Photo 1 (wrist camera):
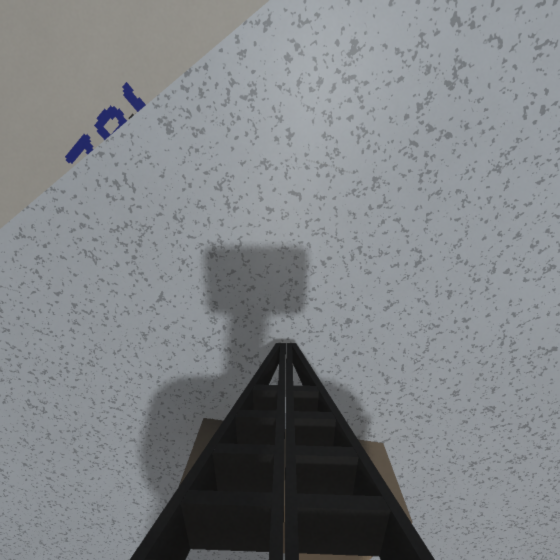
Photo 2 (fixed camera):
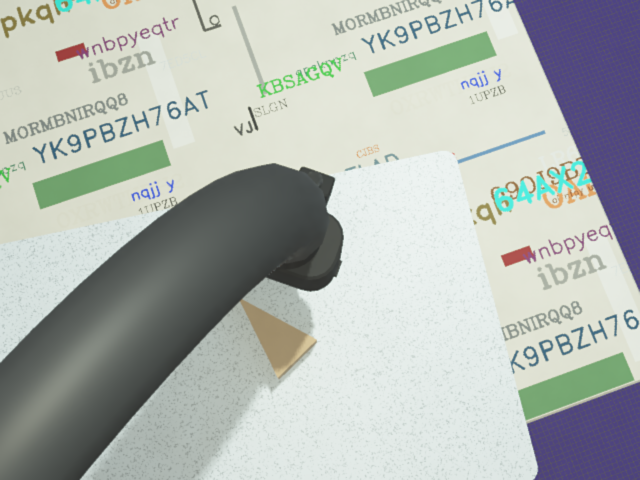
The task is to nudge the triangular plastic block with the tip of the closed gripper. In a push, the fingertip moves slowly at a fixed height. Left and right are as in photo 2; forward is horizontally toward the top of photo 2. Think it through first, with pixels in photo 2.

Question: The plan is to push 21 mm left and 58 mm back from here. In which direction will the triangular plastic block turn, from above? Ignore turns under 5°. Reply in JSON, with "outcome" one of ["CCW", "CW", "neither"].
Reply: Center of mass: [277, 339]
Path: [291, 272] to [269, 333]
Looking along the push, its line passes 11 mm right of the center of mass.
Pushing on the right turns it counterclockwise.
Answer: {"outcome": "CCW"}
